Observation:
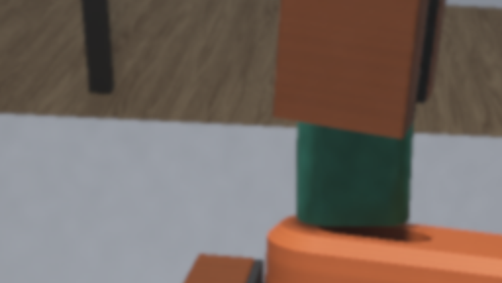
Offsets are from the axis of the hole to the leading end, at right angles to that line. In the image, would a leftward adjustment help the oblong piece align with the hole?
No
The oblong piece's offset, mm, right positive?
-3.1 mm
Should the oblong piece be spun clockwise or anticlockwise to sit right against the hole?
clockwise
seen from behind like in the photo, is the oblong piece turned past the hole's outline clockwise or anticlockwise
anticlockwise
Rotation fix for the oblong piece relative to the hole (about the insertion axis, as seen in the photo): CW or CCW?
CW
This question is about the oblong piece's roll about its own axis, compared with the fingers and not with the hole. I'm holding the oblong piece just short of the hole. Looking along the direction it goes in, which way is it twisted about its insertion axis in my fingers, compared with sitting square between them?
Counterclockwise
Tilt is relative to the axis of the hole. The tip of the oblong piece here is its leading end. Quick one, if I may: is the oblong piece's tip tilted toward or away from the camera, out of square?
Away
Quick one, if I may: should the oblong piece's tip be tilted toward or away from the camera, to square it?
Toward
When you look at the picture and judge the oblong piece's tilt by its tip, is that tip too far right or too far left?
The tip is too far right.
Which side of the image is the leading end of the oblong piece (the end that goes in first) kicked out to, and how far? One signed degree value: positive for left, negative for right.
-2.5°
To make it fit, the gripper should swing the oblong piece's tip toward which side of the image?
Left
